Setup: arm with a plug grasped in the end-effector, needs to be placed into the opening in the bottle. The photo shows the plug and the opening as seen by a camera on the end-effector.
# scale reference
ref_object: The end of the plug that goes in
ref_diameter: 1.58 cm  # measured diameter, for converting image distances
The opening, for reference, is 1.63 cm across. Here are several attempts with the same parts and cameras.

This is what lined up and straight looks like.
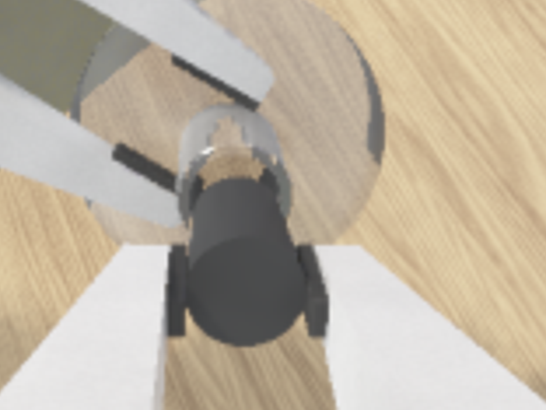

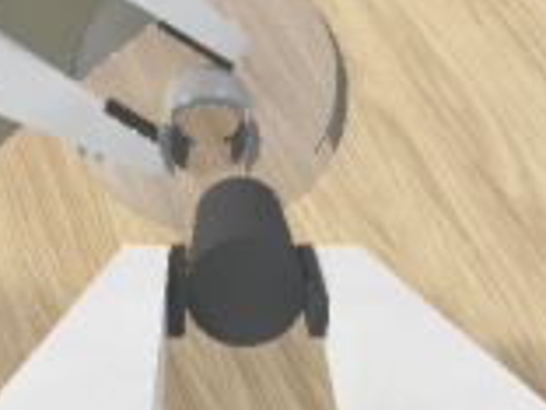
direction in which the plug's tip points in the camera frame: [0.02, -0.18, 0.98]
